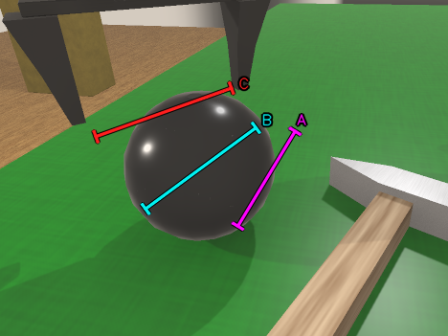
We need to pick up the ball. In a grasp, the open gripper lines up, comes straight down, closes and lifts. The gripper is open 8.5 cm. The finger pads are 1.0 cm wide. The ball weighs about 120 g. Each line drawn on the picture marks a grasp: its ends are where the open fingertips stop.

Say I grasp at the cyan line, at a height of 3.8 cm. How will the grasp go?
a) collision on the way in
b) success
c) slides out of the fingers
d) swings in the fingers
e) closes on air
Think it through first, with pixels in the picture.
Open fingertips: [145, 208] and [255, 127]
Way in: clear.
The fingers overlap it by 3.5 cm from their tips.
Width at the pads: 7.2 cm
Once gripped, the pads press on it about 10° from head-on.
Weight: about 120 g
Center of mass: [202, 164], 0.4 cm horizontally from the middle of where it's gripped
The pads can hold that.
Answer: b
